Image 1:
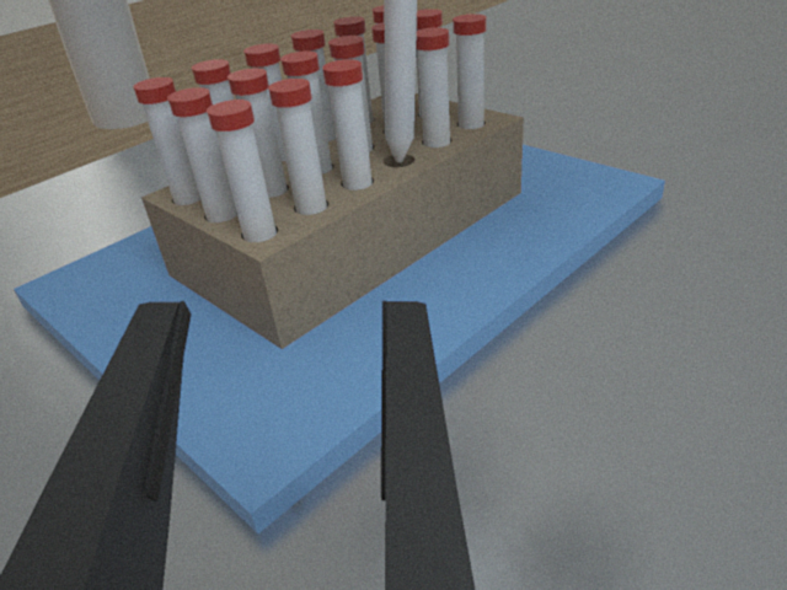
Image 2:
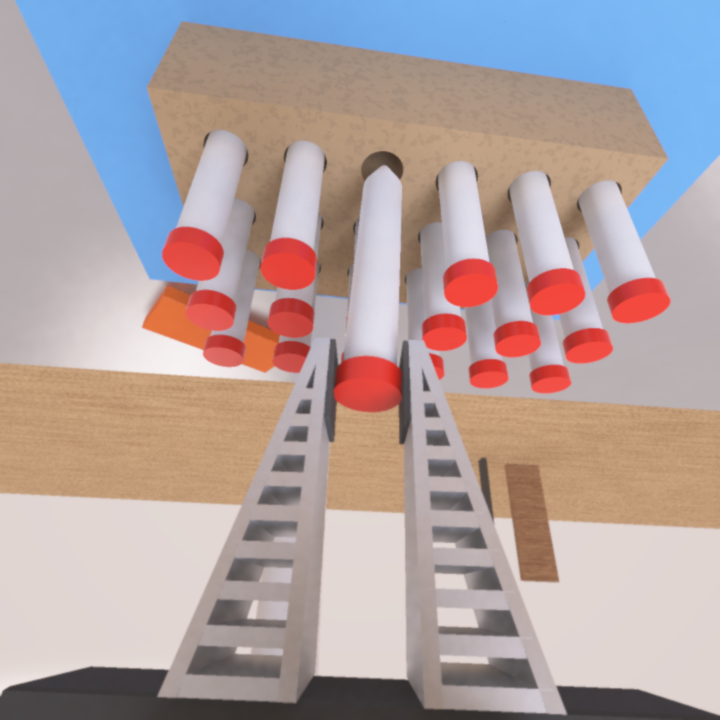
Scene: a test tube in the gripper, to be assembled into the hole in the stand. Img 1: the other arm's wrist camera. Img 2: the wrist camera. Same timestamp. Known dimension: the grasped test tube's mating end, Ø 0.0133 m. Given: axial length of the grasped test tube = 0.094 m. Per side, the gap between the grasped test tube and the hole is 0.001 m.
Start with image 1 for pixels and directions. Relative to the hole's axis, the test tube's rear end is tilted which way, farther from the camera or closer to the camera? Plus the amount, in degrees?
Closer, 1°

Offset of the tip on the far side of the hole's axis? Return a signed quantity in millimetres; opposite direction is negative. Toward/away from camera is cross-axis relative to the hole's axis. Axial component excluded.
-0.9

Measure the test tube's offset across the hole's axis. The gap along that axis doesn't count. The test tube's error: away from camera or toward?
Toward the camera.

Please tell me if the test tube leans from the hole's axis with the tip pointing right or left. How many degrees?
Left, 5°

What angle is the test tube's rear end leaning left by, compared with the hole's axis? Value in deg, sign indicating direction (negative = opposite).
-5
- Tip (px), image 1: (399, 160)
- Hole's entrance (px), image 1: (399, 160)
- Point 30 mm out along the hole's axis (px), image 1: (393, 98)
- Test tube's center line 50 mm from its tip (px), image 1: (400, 52)
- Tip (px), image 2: (384, 169)
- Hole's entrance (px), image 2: (382, 170)
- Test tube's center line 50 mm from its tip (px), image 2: (376, 265)
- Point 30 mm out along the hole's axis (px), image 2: (381, 229)
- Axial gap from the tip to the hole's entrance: 0.3 mm
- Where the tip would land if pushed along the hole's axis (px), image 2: (384, 169)
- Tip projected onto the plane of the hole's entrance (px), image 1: (399, 161)

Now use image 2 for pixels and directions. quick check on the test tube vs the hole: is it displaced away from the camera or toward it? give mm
toward the camera, 0.6 mm

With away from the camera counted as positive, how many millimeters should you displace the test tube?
0.6 mm
